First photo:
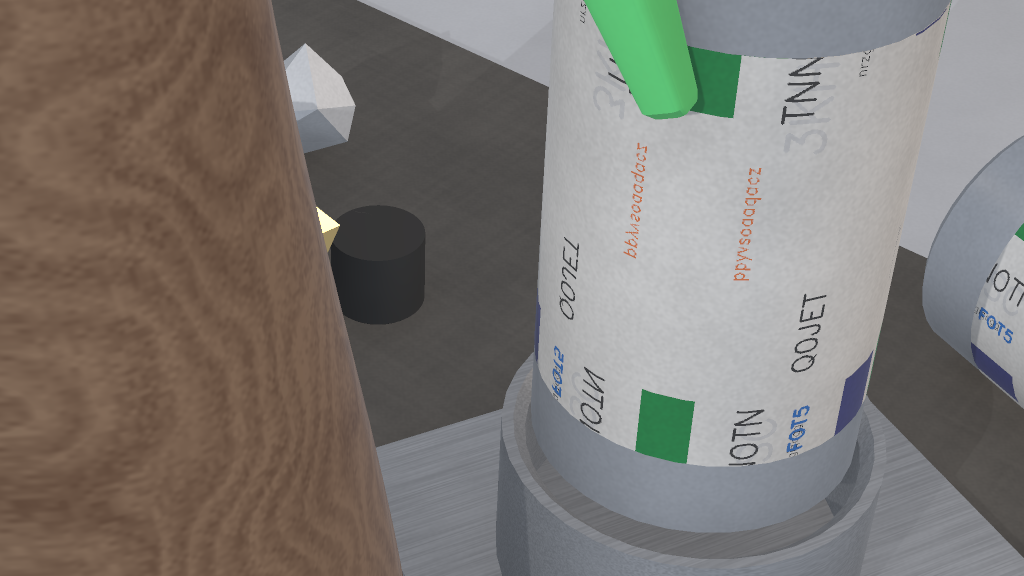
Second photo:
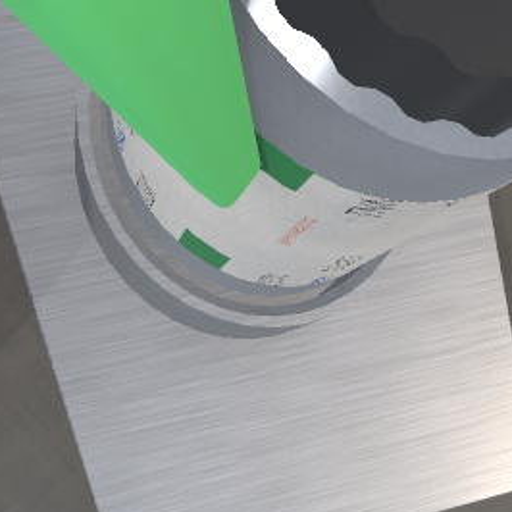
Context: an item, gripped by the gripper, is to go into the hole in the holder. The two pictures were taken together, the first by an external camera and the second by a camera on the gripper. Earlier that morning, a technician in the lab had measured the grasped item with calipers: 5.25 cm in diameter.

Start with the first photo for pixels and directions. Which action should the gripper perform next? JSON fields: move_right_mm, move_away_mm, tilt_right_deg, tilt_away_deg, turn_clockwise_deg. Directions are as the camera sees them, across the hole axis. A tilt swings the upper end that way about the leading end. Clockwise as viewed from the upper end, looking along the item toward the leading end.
{"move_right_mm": 0.3, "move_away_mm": 0.0, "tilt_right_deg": 0, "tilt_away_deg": 0, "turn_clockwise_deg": 0}
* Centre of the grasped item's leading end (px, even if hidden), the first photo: (691, 424)
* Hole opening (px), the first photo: (693, 426)
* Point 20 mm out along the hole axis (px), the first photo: (706, 330)
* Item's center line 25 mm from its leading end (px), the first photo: (707, 303)
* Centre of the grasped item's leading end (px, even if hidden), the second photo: (260, 139)
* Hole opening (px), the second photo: (261, 140)
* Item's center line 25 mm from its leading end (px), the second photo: (289, 96)
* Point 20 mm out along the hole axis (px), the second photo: (284, 108)
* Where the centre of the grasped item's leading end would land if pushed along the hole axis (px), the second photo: (259, 139)
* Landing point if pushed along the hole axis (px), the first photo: (691, 425)
